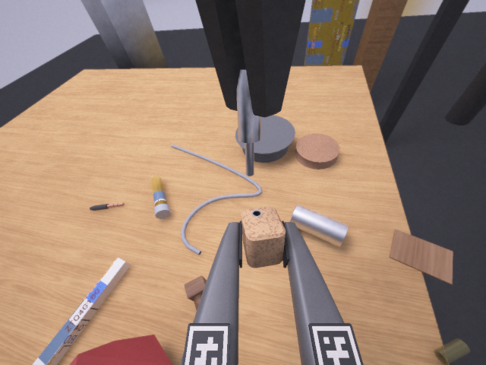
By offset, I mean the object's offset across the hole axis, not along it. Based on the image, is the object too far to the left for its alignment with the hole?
Yes
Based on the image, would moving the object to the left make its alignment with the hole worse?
Yes
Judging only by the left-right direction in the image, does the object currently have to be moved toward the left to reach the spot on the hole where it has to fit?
No
